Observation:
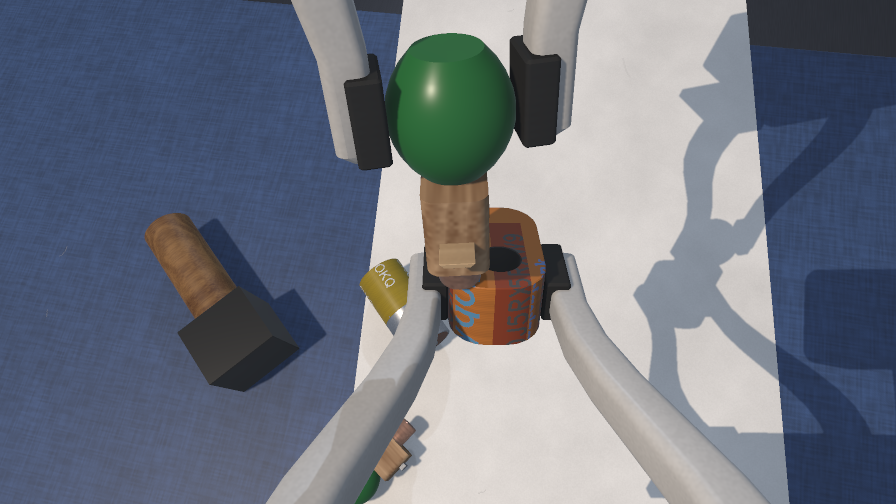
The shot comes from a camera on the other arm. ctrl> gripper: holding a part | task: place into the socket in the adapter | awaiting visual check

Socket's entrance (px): (499, 258)
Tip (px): (460, 275)
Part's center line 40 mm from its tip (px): (449, 101)
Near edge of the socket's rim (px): (499, 271)
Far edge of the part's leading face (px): (461, 262)
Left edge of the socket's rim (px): (478, 257)
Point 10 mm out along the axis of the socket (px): (501, 220)
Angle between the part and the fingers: 0 degrees
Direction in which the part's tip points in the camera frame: [0.06, 0.76, 0.65]
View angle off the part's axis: 47 degrees

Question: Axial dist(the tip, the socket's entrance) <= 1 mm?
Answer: Yes
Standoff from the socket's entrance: 0.001 m
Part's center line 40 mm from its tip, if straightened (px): (462, 92)
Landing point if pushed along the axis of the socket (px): (460, 278)

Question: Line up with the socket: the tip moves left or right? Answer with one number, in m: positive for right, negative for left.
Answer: 0.008

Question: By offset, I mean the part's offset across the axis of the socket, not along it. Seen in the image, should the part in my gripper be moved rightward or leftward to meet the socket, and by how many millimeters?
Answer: Rightward, 8 mm

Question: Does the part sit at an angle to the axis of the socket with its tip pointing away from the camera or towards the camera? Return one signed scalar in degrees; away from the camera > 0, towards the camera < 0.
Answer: 6

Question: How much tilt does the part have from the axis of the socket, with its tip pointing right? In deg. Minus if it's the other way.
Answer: 3

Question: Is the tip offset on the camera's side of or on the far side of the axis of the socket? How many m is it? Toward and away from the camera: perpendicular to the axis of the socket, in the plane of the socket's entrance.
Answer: Camera's side, 0.008 m

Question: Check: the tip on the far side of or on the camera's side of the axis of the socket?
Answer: Camera's side
